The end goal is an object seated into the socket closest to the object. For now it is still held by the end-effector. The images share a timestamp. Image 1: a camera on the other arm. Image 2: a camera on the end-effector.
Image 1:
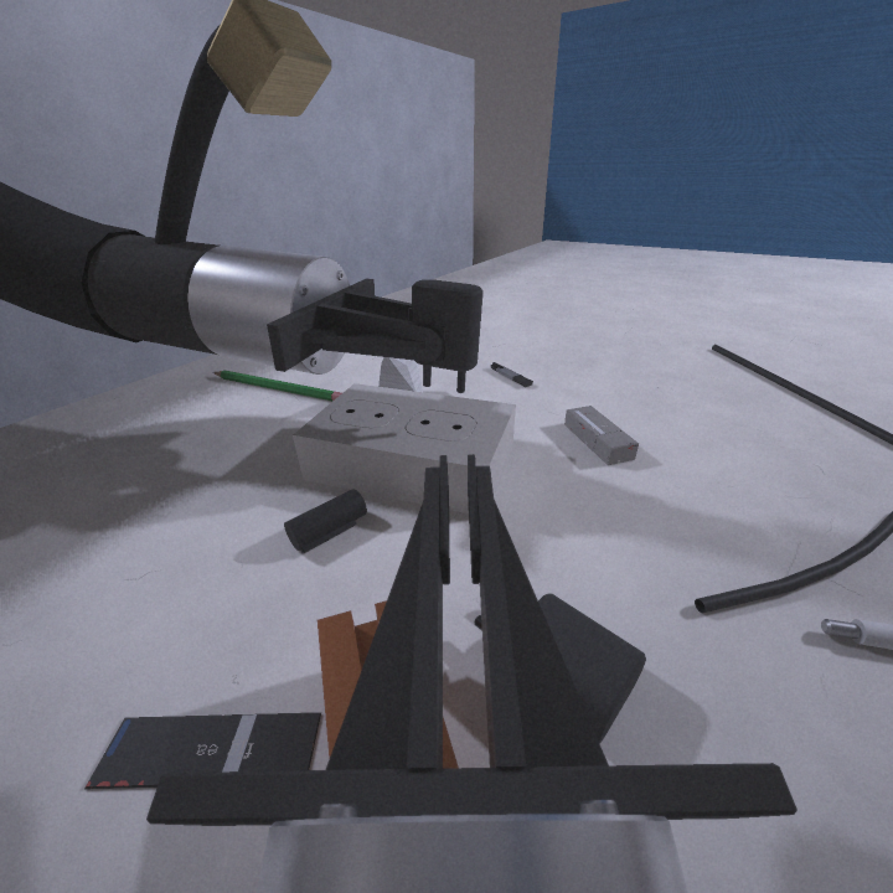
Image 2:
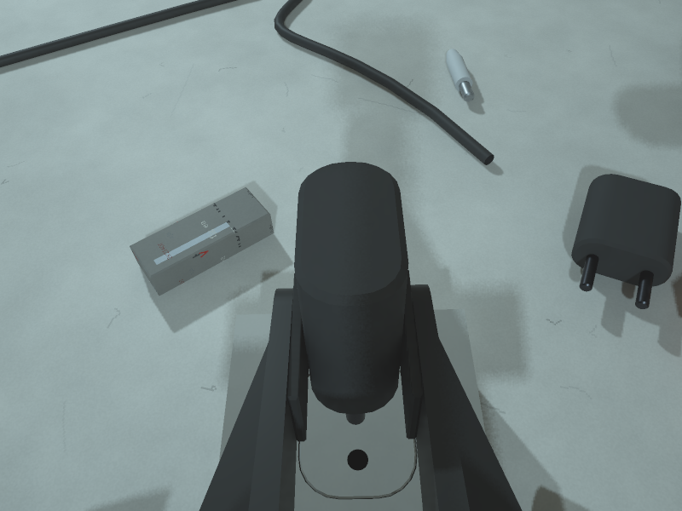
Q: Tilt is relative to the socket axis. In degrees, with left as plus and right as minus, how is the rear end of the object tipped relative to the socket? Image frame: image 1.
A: -3°
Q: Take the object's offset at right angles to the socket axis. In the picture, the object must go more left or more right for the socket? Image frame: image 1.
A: More left
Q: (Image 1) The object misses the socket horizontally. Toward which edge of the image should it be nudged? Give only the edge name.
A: left
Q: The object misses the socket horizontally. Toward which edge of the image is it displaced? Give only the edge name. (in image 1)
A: right
